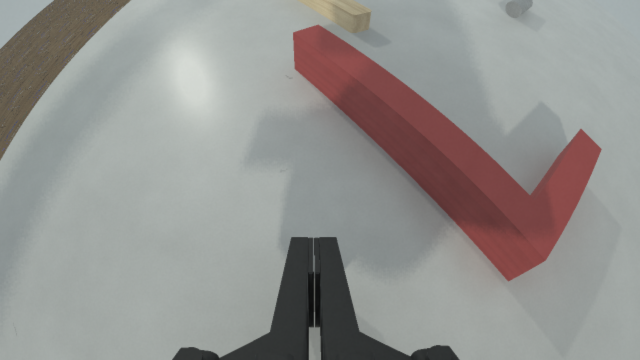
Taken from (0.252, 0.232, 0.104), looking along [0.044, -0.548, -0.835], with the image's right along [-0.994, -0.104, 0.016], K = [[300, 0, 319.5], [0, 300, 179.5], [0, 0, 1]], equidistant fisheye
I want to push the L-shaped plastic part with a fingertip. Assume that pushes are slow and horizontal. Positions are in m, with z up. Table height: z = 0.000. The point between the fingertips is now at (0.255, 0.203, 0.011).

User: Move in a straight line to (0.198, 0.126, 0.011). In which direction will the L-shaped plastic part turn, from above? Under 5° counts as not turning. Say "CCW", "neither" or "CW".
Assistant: CW

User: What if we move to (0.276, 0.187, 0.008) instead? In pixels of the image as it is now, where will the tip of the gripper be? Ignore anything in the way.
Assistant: (260, 215)

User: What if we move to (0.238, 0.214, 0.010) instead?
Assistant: (363, 301)

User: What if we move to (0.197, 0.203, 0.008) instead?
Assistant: (474, 276)

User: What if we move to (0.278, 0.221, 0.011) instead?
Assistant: (236, 307)

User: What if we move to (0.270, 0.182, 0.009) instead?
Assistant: (281, 204)
